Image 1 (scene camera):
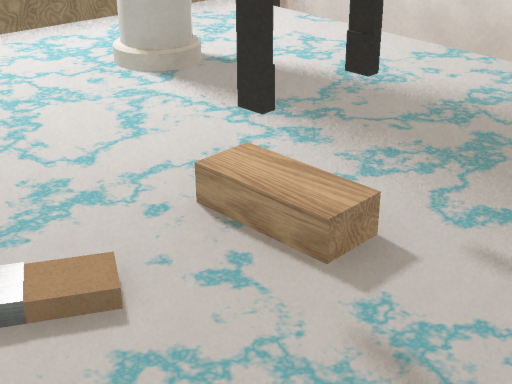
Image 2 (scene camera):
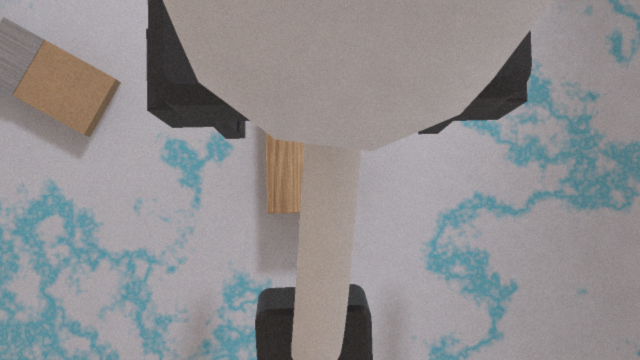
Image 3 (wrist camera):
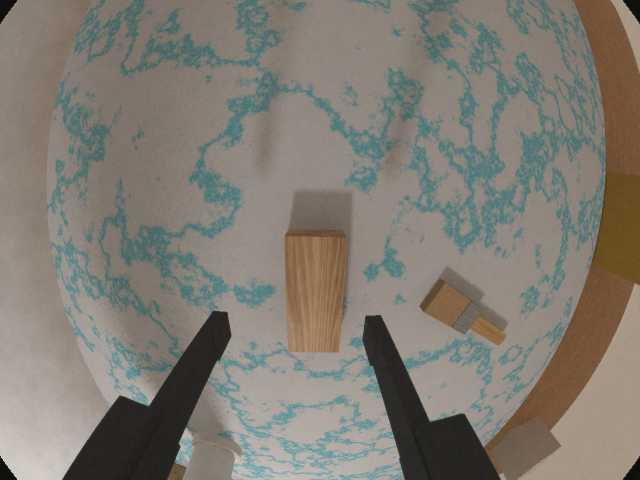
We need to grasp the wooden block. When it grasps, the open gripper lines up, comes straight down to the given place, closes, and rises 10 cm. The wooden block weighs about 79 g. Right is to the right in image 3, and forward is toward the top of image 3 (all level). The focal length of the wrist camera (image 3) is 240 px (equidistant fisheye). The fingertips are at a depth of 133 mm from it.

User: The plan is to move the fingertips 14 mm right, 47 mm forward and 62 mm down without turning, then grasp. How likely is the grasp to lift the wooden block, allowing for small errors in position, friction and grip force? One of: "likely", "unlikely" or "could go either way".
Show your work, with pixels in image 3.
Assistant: Open fingertips: (265, 227) and (369, 229)
Their height above the table: 18 mm
Way in: clear.
The fingers overlap it by 9 mm from their tips.
Width at the pads: 44 mm
Once gripped, the pads press on it head-on.
Weight: about 79 g
Center of mass: (314, 294), 52 mm horizontally from the middle of where it's gripped
The pads can hold that.
Answer: likely

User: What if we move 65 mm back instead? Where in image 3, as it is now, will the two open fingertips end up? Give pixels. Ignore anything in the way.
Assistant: (246, 393) and (355, 396)

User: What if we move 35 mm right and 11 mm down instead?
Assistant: (288, 317) and (412, 314)
